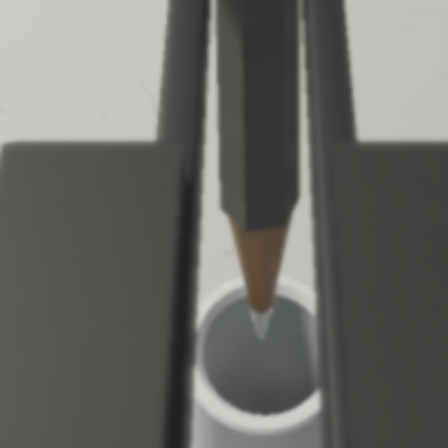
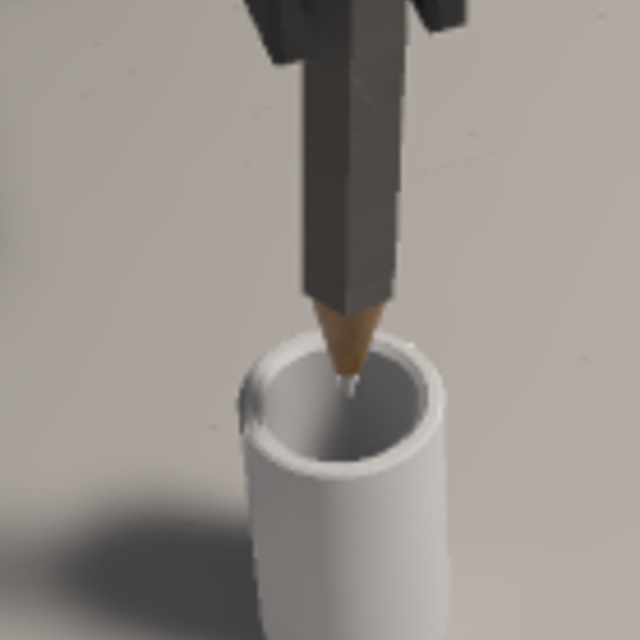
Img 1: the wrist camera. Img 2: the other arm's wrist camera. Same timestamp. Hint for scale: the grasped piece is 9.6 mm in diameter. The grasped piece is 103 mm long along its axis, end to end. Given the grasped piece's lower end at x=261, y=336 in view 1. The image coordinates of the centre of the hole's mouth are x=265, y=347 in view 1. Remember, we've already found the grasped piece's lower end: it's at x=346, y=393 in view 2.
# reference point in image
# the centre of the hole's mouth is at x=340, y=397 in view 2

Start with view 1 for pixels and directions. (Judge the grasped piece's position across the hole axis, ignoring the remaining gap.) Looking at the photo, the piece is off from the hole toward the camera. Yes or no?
No
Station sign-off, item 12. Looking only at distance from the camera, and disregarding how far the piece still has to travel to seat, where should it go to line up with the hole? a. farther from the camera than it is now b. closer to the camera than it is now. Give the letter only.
b
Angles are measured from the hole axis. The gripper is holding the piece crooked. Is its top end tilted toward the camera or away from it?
away
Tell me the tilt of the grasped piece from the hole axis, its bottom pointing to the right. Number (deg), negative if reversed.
0
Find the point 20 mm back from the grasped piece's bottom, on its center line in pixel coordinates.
x=259, y=201
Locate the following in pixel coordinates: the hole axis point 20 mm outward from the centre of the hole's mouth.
x=265, y=236
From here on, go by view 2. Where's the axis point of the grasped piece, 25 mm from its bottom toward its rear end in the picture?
x=350, y=240
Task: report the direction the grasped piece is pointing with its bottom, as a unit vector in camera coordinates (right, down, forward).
[-0.05, 0.60, 0.80]
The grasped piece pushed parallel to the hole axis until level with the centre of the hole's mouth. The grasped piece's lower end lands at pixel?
x=347, y=400
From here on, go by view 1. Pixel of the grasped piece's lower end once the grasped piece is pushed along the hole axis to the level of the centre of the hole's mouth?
x=261, y=341
